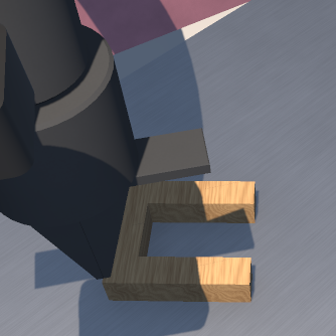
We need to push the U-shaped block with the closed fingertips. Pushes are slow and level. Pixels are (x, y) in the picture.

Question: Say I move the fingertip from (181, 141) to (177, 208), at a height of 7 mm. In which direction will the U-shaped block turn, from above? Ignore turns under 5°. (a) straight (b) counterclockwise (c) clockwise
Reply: a

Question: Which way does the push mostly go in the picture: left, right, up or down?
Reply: down
